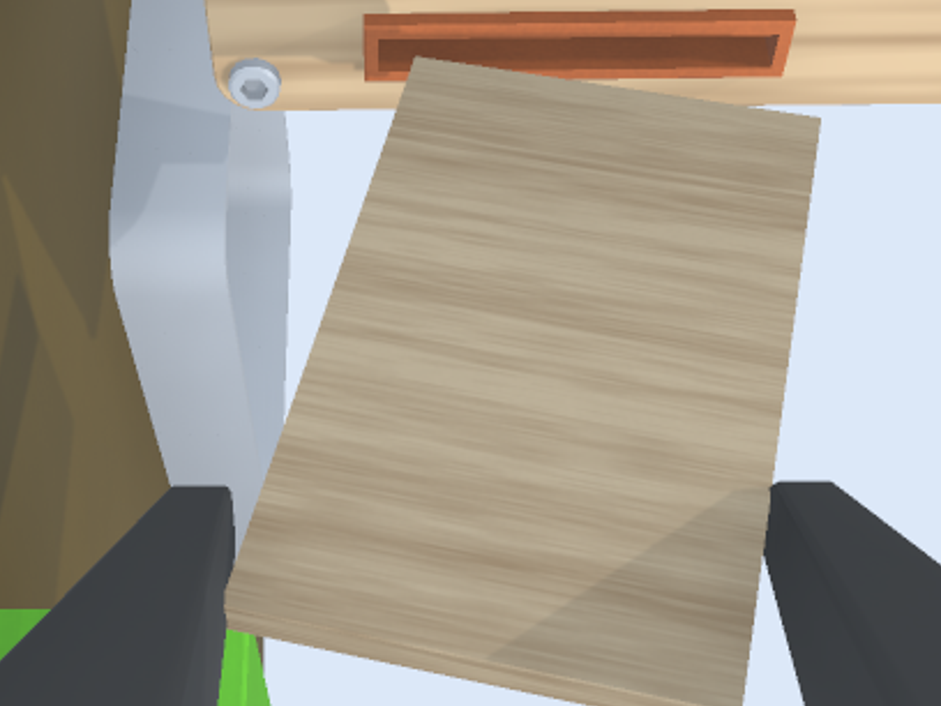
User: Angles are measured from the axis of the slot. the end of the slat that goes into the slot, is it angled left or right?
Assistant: right
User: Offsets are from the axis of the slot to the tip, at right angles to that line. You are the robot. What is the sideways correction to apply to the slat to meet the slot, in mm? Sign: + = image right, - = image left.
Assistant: -3.8 mm
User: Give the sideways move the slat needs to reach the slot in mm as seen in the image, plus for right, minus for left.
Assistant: -3.8 mm
